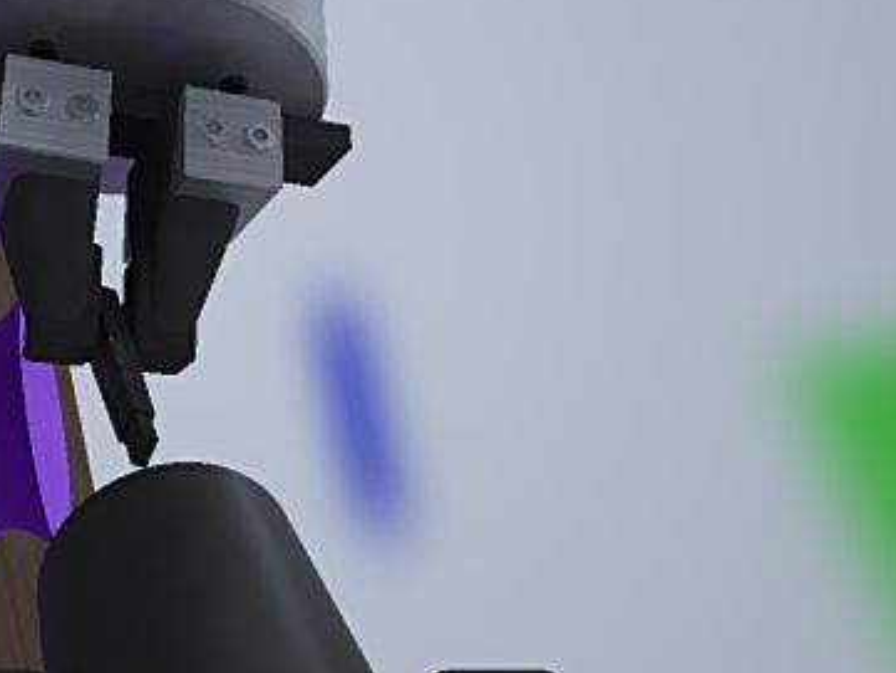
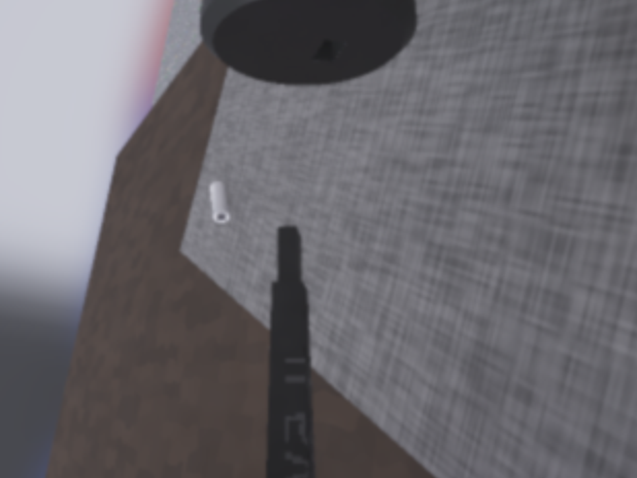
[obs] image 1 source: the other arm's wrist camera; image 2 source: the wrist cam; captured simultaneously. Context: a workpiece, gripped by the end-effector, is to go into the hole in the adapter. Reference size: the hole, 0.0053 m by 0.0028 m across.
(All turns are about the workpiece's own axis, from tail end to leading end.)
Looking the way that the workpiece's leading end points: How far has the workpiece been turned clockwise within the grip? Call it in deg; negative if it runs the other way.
-11.6
